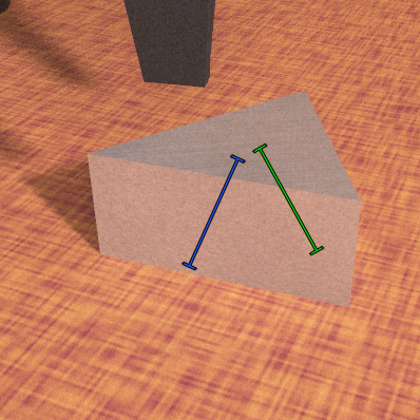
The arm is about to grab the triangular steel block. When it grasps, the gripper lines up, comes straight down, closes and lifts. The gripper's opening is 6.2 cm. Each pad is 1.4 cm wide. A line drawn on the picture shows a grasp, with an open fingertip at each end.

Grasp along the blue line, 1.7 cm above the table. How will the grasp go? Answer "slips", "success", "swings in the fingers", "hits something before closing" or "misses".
hits something before closing
